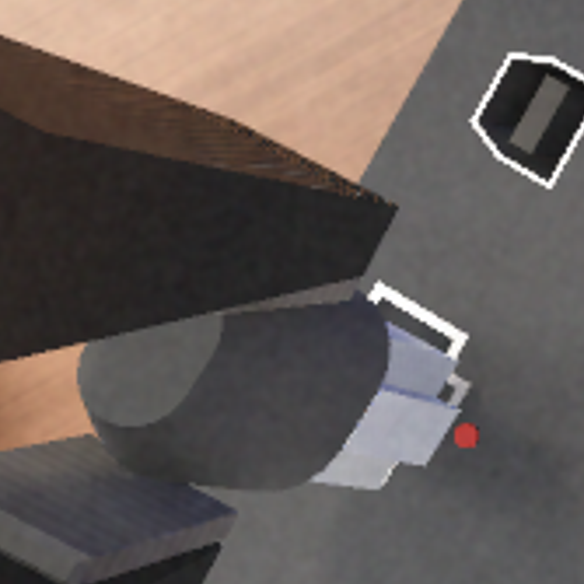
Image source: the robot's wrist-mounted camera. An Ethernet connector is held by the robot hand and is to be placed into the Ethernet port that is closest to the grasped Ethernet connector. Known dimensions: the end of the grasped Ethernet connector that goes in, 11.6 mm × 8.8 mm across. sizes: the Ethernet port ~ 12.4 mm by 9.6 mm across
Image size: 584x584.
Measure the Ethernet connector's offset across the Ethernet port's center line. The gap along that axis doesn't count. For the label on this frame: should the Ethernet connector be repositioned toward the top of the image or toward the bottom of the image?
Top

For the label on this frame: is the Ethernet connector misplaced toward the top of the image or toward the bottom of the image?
Bottom

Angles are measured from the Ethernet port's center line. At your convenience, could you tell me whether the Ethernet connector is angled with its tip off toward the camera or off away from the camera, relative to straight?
Away

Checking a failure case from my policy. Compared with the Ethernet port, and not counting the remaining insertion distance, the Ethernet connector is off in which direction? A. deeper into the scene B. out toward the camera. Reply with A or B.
B

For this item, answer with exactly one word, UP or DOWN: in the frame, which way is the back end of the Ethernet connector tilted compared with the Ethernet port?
UP
